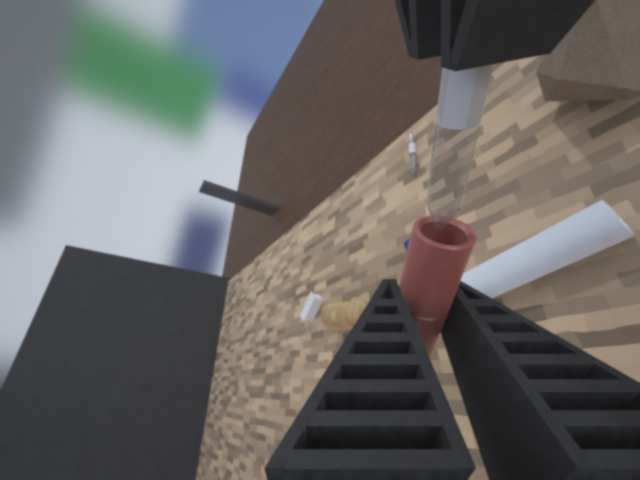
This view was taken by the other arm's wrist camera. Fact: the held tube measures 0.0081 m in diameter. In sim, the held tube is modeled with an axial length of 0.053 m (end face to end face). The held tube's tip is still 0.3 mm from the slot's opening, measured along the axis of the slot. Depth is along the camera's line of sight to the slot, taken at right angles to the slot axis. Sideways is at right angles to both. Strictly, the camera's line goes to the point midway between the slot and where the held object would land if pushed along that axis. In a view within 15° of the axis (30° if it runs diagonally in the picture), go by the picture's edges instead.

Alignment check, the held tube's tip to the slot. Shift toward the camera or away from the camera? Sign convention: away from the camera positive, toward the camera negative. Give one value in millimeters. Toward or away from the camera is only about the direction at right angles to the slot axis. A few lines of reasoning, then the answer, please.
Leading end at [439, 227], slot at [444, 229]
Gap along the axis ≈ 0.3 mm
Pushed straight in, it lands at [439, 228]
Its miss has a component of 0.5 px away from the camera
Scale that way ≈ 2.05 px/mm
Offset = 0.5 / 2.05 = 0.2 mm
Answer: -0.2
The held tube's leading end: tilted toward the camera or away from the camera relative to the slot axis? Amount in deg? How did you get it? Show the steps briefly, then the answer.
Leading end at [439, 227]
30 mm back along its center line: [461, 101]
If it were straight, that would be at [477, 97]
The difference has a component of 3.7 px toward the camera
At about 1.03 px/mm, that's 3.7 / 1.03 = 3.6 mm
Its tail end leans asin(3.6 / 30) = 7° that way, so its leading end points away from the camera
Answer: 7° away
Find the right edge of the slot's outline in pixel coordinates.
[467, 235]
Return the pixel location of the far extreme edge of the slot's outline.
[447, 219]
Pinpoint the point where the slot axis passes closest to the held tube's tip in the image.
[444, 229]
